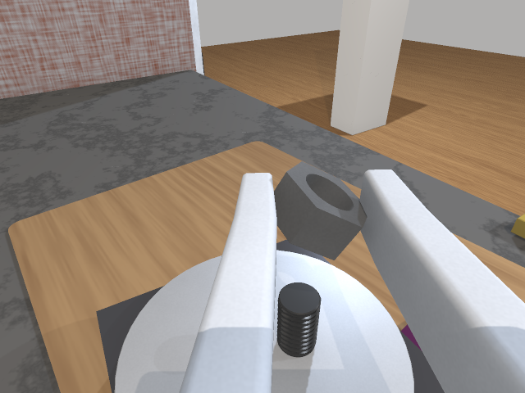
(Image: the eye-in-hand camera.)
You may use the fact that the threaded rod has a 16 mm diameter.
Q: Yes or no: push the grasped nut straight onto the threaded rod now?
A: No. Tilt the grasped nut's tail end 28 degrees left and 5 degrees closer to the camera, pivoting on its bottom. Shift the grasped nut 1.2 mm farther from the camera. Then slide it straight on.
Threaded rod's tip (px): (299, 296)
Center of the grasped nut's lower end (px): (305, 224)
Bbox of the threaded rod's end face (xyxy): [279, 282, 319, 312]
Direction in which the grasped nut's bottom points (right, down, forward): [-0.47, 0.75, 0.48]

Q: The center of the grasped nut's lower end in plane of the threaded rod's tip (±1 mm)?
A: No
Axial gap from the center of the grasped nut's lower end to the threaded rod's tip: 34.2 mm
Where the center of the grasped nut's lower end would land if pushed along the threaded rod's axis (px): (299, 299)
